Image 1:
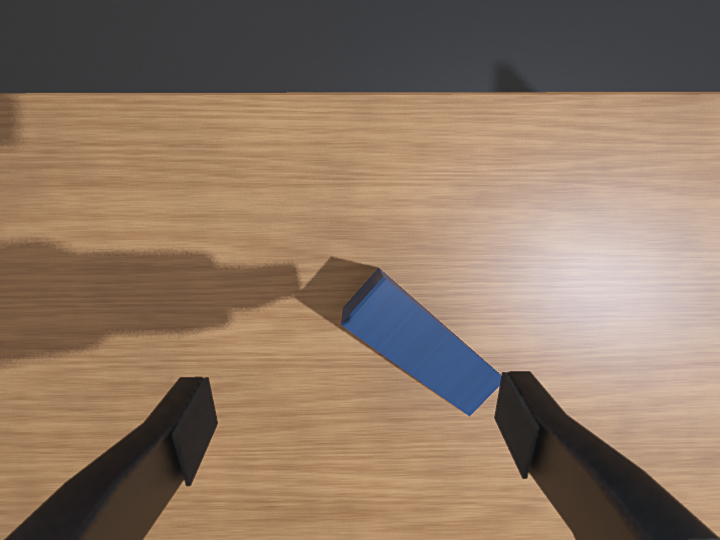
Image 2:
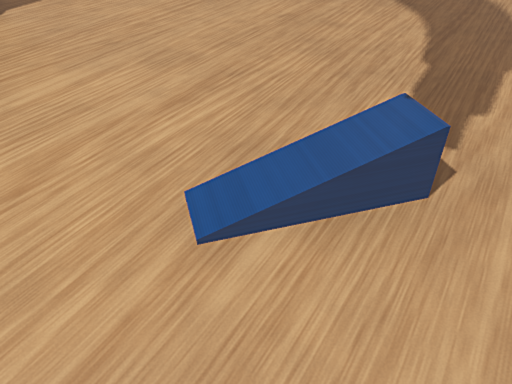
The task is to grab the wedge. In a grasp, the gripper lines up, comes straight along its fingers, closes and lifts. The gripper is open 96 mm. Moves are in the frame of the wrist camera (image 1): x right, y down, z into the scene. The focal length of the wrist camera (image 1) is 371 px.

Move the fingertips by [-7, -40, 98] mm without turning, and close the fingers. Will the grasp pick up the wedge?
No.

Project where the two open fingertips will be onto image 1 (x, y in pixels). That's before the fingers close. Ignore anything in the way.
[266, 276] and [425, 274]

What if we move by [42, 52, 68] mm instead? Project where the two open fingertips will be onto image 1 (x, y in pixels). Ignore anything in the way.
[346, 454] and [530, 450]

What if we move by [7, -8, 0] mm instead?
[233, 376] and [516, 371]

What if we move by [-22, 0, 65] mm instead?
[221, 355] and [409, 352]

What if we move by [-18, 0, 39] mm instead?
[208, 369] and [424, 365]
